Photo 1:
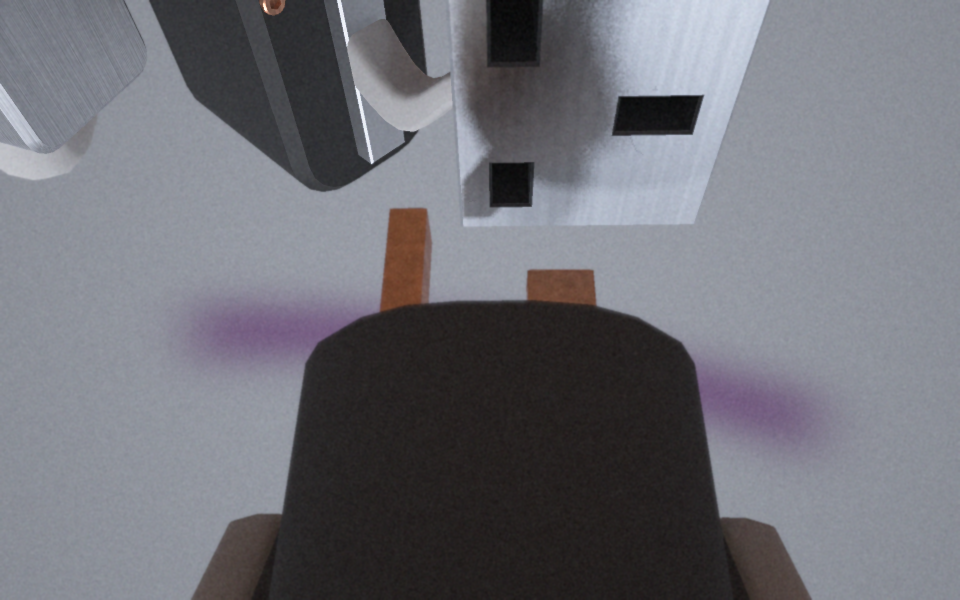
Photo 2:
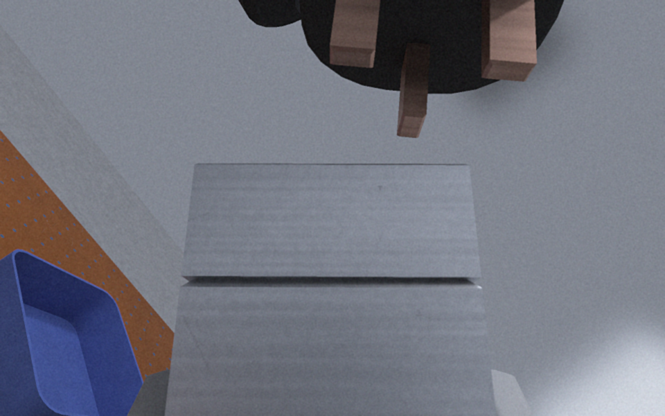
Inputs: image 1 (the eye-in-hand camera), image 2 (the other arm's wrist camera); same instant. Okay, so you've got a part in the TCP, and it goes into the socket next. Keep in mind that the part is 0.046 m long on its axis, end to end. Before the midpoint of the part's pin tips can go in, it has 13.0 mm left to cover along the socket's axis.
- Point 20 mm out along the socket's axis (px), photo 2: (332, 105)
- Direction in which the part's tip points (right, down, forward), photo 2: [-0.11, 0.93, -0.34]
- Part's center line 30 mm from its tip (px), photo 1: (498, 525)

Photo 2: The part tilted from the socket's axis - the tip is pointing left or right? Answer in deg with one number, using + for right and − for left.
-6.2
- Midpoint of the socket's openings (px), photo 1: (592, 116)
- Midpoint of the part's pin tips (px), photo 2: (418, 103)
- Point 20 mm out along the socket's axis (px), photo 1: (610, 244)

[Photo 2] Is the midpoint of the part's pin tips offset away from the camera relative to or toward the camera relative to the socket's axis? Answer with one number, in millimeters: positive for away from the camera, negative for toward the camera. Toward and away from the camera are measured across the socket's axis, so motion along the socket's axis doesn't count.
-10.0

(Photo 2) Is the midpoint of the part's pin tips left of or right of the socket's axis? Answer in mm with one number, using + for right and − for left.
14.7
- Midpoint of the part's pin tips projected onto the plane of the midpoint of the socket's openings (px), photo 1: (497, 200)
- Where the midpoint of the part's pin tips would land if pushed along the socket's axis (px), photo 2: (423, 178)
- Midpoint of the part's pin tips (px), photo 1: (498, 275)
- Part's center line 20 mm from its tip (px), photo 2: (423, 5)
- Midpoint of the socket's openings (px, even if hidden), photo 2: (331, 204)
